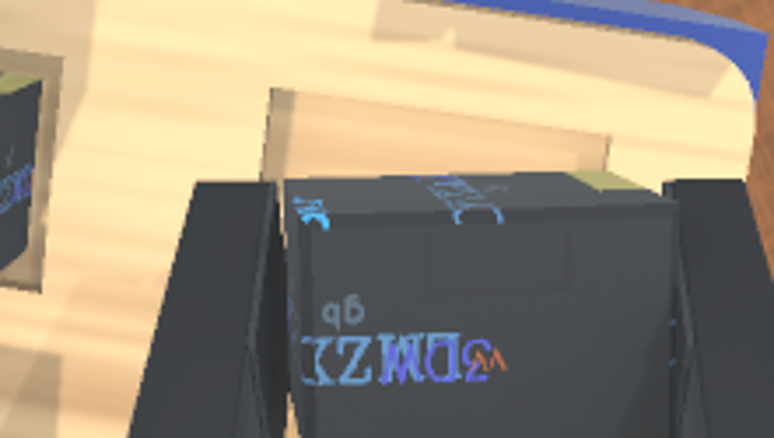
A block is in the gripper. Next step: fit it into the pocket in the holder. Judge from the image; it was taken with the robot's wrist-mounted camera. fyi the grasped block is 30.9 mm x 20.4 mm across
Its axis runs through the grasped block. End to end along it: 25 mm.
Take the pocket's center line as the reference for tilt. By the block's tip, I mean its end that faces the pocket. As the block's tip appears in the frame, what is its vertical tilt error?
Tip tilted down
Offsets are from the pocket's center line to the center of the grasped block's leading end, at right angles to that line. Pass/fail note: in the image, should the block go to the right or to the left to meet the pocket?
To the left
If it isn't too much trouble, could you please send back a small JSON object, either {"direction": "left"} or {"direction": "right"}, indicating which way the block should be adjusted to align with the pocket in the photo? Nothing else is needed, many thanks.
{"direction": "left"}
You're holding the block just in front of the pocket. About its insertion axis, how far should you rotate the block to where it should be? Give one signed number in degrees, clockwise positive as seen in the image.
+8°
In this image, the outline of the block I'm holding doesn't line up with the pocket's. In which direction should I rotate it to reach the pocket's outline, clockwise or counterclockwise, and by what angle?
Clockwise, 8°.
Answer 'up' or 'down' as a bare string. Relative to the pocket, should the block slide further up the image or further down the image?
down
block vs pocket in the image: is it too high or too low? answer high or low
high
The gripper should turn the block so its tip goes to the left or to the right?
So the tip goes to the right.
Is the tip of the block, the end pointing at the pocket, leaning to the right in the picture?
No
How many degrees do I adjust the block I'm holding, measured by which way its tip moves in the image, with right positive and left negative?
9°
